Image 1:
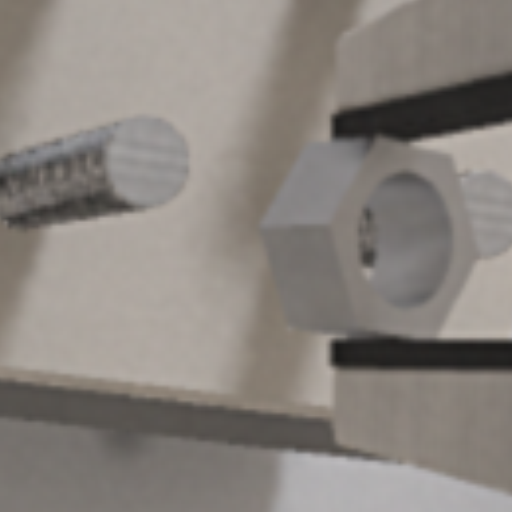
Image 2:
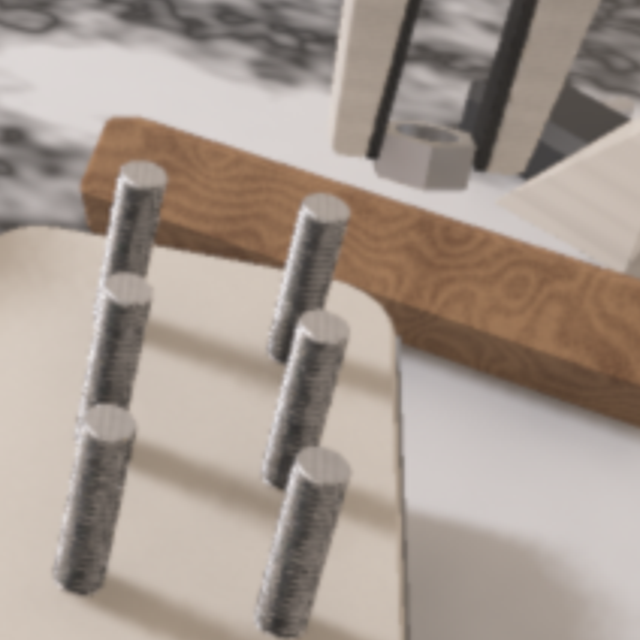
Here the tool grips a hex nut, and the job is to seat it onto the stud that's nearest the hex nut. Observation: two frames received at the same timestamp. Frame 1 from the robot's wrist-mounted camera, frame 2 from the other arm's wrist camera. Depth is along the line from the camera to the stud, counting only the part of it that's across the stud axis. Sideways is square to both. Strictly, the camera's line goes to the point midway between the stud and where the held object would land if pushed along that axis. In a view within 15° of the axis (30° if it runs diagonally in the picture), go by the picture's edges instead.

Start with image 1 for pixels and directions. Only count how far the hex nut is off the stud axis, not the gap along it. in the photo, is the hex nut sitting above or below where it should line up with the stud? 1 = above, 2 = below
2
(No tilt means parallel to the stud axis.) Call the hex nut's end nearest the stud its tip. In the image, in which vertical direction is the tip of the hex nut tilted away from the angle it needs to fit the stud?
Up
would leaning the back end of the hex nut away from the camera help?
no
